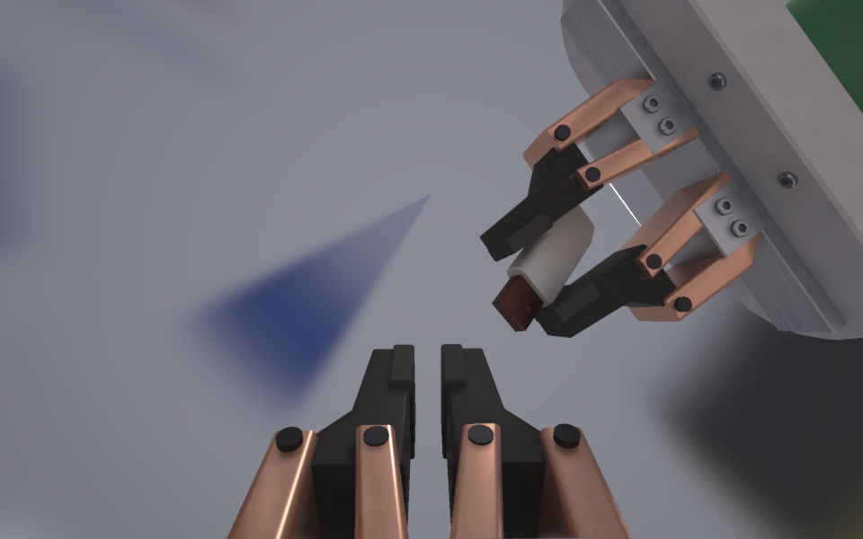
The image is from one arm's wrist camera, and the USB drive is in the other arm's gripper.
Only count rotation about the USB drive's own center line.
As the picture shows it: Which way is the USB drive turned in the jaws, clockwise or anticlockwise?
Clockwise
